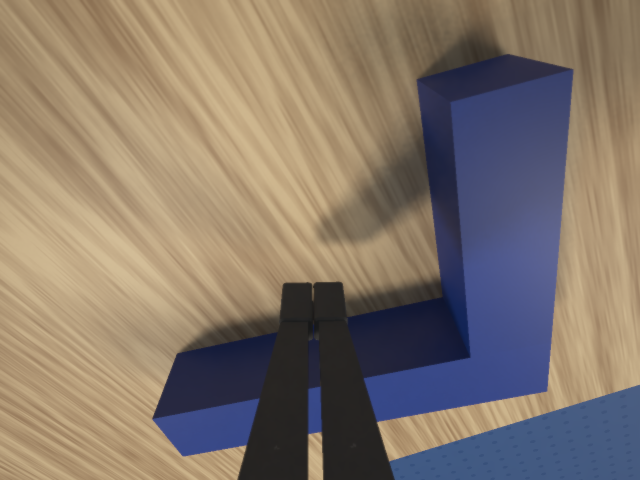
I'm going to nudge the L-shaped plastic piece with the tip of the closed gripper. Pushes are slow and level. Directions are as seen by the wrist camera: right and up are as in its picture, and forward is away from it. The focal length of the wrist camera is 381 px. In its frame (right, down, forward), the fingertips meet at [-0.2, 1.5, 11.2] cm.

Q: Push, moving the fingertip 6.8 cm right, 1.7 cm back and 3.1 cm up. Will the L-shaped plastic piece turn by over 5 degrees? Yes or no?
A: Yes
